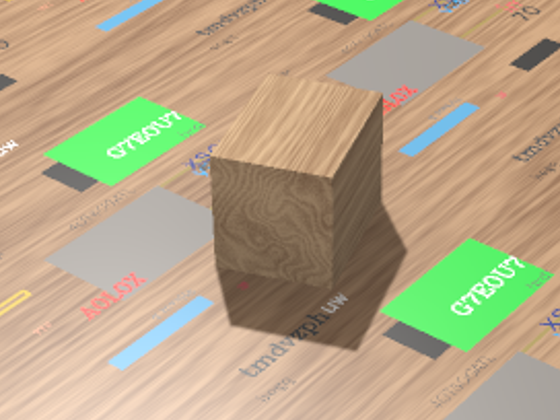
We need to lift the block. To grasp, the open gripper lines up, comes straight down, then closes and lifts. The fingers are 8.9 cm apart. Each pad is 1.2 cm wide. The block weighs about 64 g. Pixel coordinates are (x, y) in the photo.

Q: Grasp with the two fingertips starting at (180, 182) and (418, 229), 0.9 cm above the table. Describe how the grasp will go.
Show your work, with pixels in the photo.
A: Way in: clear.
The fingers overlap it by 3.7 cm from their tips.
Width at the pads: 4.1 cm
Once gripped, the pads press on it head-on.
Weight: about 64 g
Center of mass: (299, 179), 0.4 cm horizontally from the middle of where it's gripped
The pads can hold that.
Answer: It's held firmly, and lifts cleanly.
